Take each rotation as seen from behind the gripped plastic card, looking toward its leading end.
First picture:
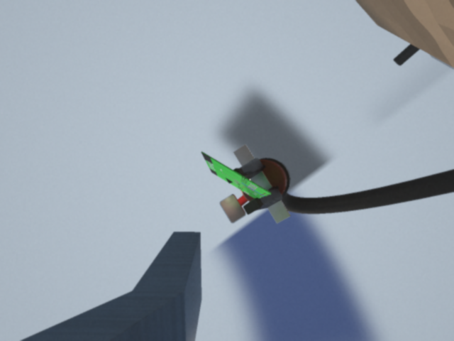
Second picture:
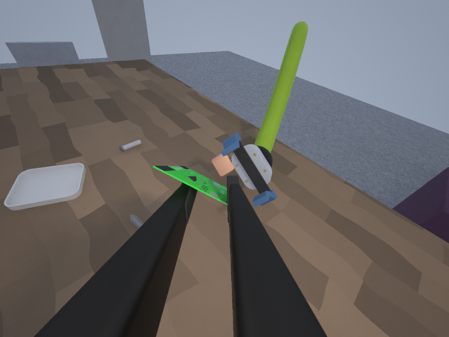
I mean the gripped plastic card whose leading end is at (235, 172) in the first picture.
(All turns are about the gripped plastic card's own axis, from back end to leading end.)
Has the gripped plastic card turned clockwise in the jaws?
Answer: yes
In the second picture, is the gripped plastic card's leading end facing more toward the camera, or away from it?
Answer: away
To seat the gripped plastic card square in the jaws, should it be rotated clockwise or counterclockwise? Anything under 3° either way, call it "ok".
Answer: counterclockwise
